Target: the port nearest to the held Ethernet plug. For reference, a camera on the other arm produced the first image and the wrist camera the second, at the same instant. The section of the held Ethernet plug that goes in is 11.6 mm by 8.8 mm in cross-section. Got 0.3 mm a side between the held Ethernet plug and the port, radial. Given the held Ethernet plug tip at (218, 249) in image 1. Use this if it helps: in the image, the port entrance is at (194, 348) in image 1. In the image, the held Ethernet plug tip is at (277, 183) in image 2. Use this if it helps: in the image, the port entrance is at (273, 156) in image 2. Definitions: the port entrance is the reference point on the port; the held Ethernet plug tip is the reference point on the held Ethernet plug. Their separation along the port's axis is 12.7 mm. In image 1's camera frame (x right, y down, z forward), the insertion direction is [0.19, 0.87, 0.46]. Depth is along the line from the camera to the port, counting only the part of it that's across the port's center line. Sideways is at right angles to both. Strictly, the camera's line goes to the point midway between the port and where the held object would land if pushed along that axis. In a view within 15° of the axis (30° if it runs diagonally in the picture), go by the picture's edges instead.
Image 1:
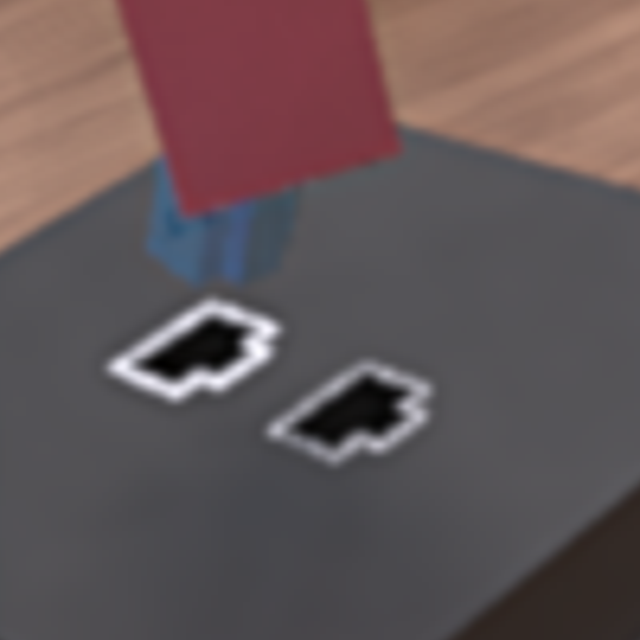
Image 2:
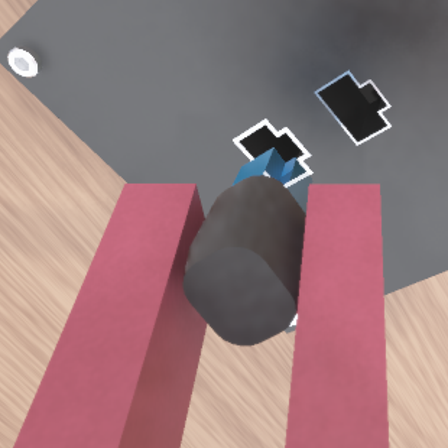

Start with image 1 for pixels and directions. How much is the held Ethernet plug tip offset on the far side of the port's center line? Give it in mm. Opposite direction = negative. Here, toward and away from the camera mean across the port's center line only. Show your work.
Image 1: tip at (218, 249), port at (194, 348)
Image 2: tip at (277, 183), port at (273, 156)
Let g be the gap along the axis, d the offset away from image 1's camera, and s the offset to the right in image 1
s ≈ 3.7 mm
In image 1 it looks 8.5 mm out along the axis: 0.85 g + 0.52 d - 0.01 s = 8.5
In image 2 it looks 2.8 mm across the axis (right is positive): -0.92 d - 0.38 s = 2.8
Solving: g = 12.8 mm, d = -4.6 mm
=> -4.6

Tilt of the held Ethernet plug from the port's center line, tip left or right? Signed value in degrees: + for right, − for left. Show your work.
Tip at (218, 249)
10 mm back along its center line: (232, 159)
If it were straight, that would be at (203, 152)
The difference has a component of 27.9 px right
At about 11.37 px/mm, that's 27.9 / 11.37 = 2.5 mm
Its rear end leans asin(2.5 / 10) = 14° that way, so its tip points left
=> -14

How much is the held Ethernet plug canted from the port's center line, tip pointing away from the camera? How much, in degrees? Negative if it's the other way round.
8

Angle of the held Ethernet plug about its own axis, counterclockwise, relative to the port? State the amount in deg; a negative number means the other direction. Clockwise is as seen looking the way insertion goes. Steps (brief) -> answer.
Across its tip, its midline runs from (186, 225) to (251, 274)
Matched to the port, that would run from (184, 226) to (254, 273)
So it's rolled about 4° clockwise
=> -4

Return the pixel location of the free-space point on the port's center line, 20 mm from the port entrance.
(163, 163)

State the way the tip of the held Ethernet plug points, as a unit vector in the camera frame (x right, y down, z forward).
[-0.05, 0.80, 0.59]

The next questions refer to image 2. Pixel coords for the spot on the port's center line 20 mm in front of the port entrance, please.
(239, 222)

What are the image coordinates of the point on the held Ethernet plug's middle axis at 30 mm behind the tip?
(246, 277)

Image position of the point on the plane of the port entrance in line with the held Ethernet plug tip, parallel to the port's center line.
(296, 144)

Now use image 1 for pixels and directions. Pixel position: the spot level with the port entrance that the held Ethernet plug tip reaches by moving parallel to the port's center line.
(237, 367)
